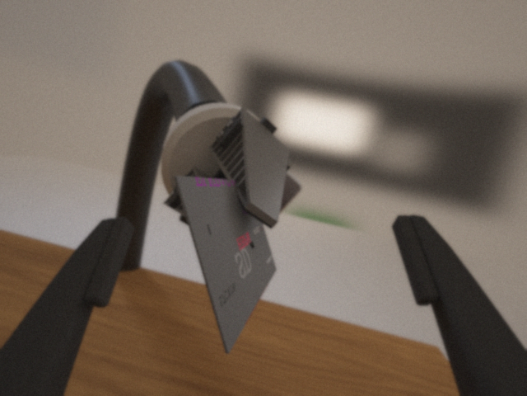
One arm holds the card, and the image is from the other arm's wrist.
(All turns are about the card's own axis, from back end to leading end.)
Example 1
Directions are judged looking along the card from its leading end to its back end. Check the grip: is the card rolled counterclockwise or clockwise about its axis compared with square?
clockwise
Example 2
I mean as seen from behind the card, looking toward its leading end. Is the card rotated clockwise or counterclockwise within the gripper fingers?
counterclockwise
